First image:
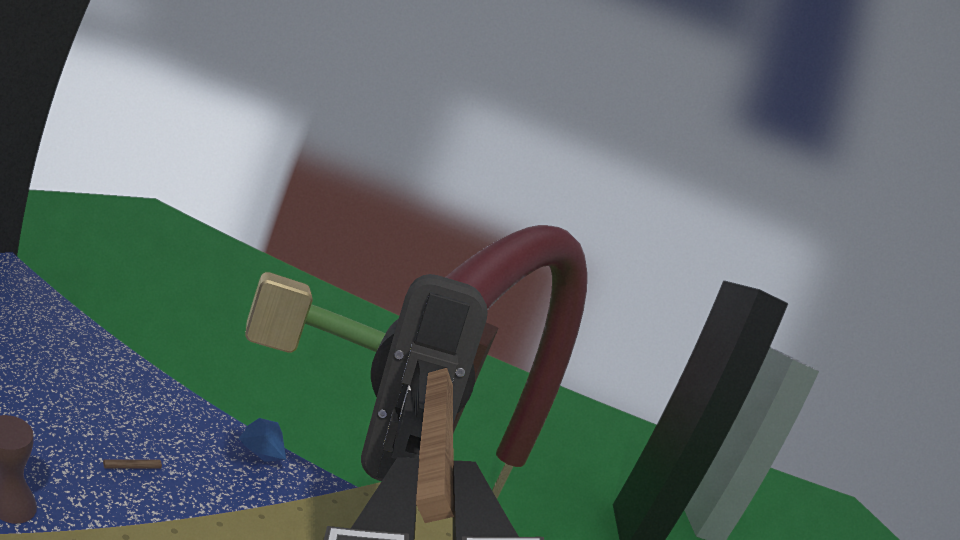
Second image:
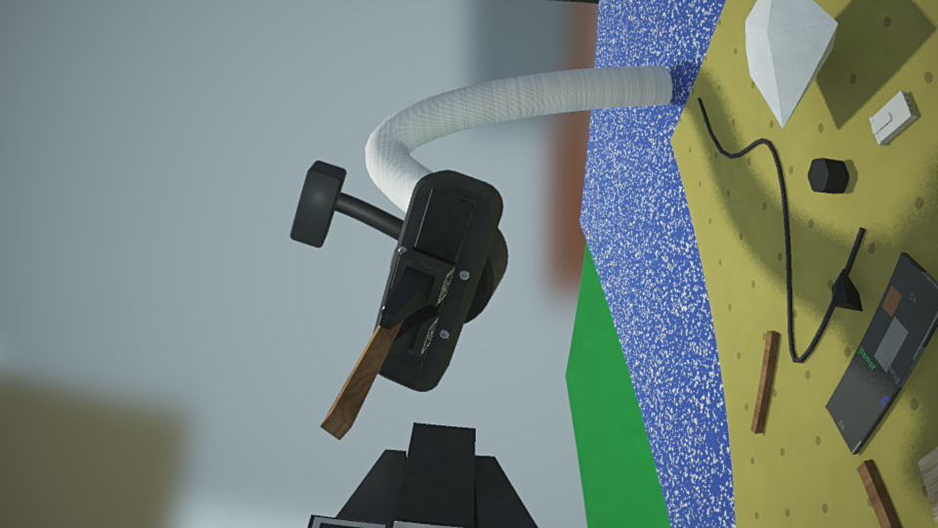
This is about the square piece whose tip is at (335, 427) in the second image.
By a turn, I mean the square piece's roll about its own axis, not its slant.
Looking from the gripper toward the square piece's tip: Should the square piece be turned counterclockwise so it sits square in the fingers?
no

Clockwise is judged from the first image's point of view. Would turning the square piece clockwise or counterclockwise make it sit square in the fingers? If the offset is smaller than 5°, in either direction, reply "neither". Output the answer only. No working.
clockwise

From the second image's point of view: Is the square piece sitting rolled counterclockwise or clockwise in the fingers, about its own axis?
clockwise

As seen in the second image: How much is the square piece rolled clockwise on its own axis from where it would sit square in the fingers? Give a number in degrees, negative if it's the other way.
21
